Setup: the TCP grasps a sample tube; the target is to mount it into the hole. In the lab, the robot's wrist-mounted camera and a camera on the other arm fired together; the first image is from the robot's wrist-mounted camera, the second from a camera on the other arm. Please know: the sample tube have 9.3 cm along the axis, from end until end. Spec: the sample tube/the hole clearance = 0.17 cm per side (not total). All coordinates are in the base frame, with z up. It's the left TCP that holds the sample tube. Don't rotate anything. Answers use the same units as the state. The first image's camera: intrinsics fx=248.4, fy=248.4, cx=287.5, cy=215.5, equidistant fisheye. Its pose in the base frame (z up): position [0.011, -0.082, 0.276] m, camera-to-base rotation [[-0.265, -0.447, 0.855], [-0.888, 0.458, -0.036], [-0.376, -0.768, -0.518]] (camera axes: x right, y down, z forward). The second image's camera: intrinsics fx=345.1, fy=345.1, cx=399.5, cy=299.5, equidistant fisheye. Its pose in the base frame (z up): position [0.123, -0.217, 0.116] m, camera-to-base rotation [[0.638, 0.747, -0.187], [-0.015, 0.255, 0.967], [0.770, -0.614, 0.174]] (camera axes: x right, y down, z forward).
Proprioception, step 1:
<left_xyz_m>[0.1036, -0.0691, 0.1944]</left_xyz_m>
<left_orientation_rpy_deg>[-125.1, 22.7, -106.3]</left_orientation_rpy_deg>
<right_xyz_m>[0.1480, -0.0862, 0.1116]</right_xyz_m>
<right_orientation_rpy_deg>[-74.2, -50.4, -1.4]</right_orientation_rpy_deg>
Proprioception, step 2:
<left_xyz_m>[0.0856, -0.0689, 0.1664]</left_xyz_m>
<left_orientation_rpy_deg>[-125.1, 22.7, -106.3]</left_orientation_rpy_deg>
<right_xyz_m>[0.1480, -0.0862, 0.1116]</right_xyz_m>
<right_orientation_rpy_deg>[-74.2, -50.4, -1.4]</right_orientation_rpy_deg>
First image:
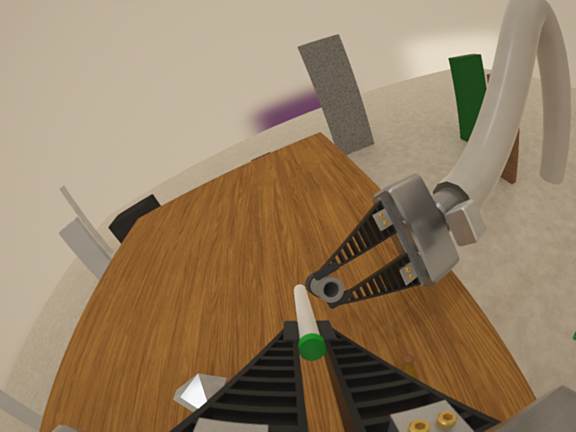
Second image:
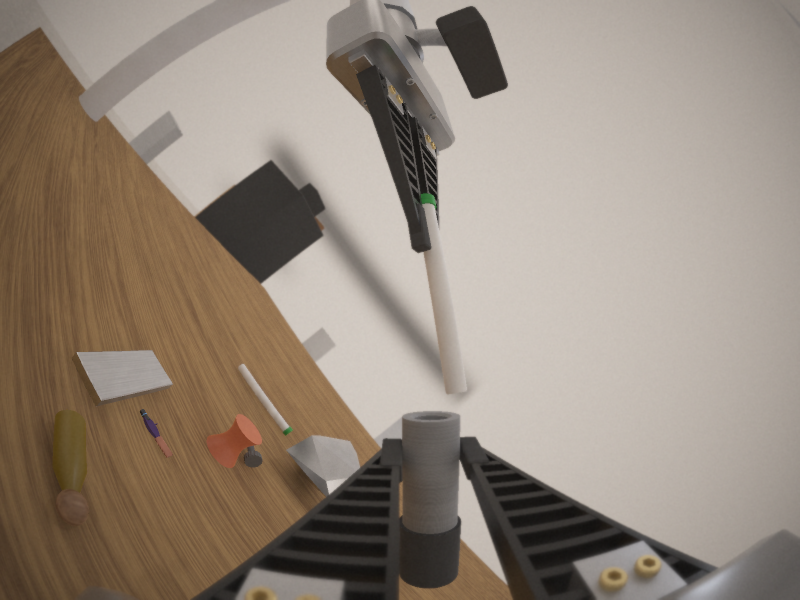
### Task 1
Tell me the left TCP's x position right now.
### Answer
0.0856 m
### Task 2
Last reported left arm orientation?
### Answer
[-125.1, 22.7, -106.3]
